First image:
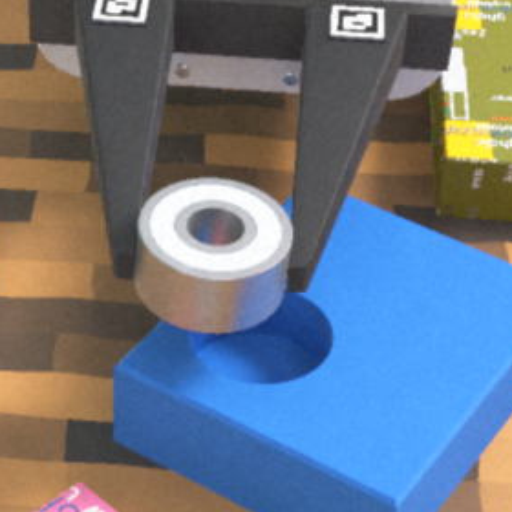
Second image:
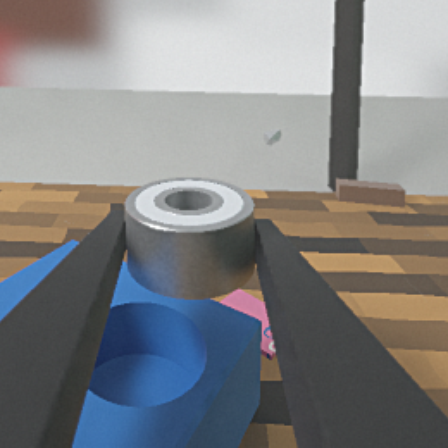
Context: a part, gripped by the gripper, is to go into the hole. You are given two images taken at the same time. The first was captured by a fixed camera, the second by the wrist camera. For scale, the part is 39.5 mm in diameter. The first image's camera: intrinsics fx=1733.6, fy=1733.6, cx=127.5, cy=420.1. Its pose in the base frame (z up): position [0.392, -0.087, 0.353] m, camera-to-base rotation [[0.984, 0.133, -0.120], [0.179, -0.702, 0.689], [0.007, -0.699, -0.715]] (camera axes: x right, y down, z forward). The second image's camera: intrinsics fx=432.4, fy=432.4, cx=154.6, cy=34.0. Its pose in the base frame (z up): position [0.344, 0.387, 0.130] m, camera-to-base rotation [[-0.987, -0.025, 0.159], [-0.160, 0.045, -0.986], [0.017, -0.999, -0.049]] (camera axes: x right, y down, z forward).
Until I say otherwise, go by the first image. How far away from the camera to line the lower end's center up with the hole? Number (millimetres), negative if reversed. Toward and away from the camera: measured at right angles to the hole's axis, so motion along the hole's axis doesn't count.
7
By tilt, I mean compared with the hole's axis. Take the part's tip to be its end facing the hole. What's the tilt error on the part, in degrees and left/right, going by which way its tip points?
3° left
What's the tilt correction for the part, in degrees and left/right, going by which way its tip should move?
3° right
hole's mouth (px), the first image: [260, 333]
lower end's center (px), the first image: [209, 281]
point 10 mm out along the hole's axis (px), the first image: [262, 306]
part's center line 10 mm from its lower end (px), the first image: [212, 252]
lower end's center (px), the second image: [190, 258]
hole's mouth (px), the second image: [139, 346]
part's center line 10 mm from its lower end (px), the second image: [189, 227]
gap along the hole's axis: 24 mm
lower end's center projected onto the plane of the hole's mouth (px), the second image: [188, 332]
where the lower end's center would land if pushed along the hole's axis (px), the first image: [205, 347]
